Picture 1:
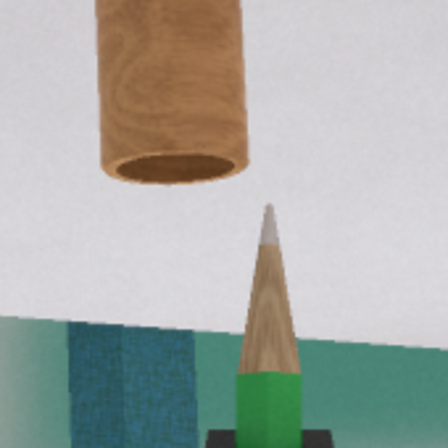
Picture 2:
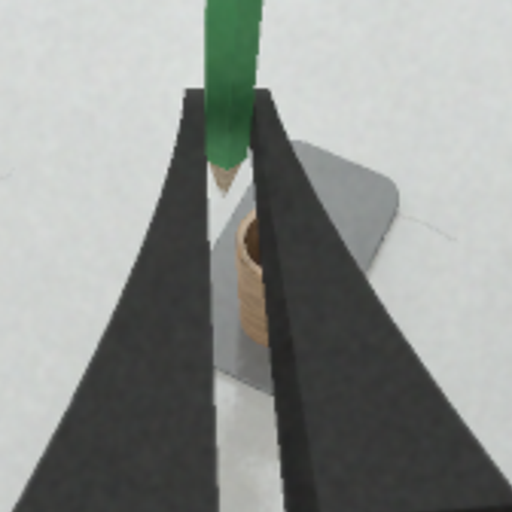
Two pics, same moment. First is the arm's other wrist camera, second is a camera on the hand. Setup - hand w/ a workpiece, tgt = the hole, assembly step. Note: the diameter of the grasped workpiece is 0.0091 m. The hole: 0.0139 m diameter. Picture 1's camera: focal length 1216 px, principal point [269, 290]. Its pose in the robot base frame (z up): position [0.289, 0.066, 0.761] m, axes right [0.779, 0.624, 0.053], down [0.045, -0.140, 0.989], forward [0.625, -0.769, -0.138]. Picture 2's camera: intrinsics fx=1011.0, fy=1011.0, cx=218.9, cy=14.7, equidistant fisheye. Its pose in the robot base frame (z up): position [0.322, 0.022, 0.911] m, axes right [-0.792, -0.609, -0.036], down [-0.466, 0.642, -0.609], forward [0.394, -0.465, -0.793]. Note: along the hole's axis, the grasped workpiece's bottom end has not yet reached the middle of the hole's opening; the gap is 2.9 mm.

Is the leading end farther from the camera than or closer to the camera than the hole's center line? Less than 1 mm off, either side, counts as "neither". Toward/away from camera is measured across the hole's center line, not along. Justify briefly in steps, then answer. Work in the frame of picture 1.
Picture 1: leading end at [269, 204], hole at [175, 168]
Picture 2: leading end at [223, 195], hole at [279, 239]
Let g be the gap along the axis, d the offset away from picture 1's camera, and s the offset to the right in picture 1
s ≈ 11.1 mm
In picture 1 it looks 4.8 mm out along the axis: 0.97 g + 0.24 d - 0.01 s = 4.8
In picture 2 it looks 8.5 mm out along the axis: 0.42 g + 0.91 d - 0.05 s = 8.5
Solving: g = 2.9 mm, d = 8.6 mm
=> farther
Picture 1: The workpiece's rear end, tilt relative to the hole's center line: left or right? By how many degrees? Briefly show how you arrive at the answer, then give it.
Leading end at [269, 204]
20 mm back along its center line: [269, 364]
If it were straight, that would be at [278, 365]
The difference has a component of 9.0 px left
At about 8.24 px/mm, that's 9.0 / 8.24 = 1.1 mm
Its rear end leans asin(1.1 / 20) = 3° that way, so its leading end points right
=> left, 3 deg
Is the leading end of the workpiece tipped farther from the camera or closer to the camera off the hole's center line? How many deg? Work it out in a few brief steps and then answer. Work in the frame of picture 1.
If it were straight, the workpiece would be seen about 78° from end-on
It's seen about 74° from end-on
Its rear end leans 78 - 74 = 4° closer to the camera, so its leading end points farther from the camera
=> farther, 4 deg
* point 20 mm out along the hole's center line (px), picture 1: [183, 338]
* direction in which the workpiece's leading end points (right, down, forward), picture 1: [0.00, -0.98, 0.20]
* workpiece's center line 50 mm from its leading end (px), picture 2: [230, 67]
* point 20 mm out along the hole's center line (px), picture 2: [280, 193]
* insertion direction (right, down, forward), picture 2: [0.04, 0.61, 0.79]
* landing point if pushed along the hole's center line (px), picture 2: [223, 202]
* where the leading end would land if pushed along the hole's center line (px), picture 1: [268, 181]
